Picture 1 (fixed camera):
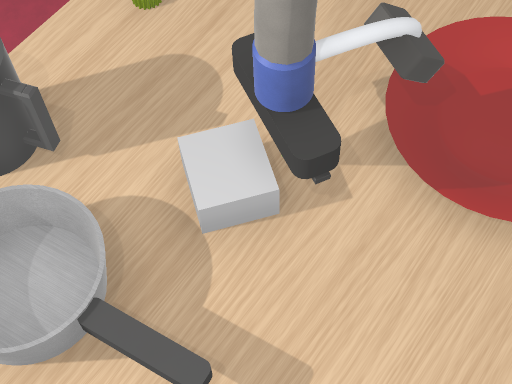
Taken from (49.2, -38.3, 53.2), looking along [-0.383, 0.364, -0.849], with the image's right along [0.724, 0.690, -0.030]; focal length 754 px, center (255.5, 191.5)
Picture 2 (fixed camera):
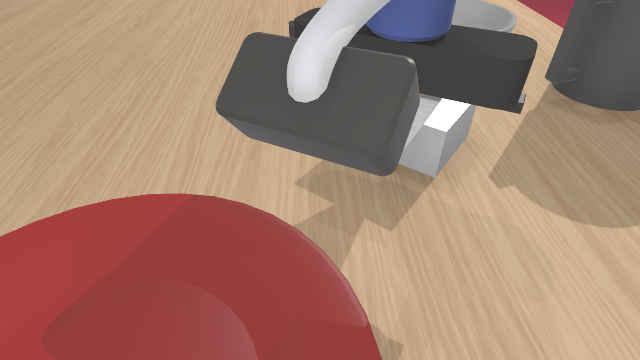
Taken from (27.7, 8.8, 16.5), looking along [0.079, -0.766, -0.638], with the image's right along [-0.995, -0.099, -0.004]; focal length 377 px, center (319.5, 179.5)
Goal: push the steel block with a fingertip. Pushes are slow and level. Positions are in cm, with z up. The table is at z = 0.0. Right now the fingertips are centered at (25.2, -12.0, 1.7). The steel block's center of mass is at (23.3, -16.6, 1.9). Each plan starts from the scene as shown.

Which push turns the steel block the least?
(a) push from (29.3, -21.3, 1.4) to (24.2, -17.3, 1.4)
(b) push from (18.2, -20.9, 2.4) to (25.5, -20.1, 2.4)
(a)
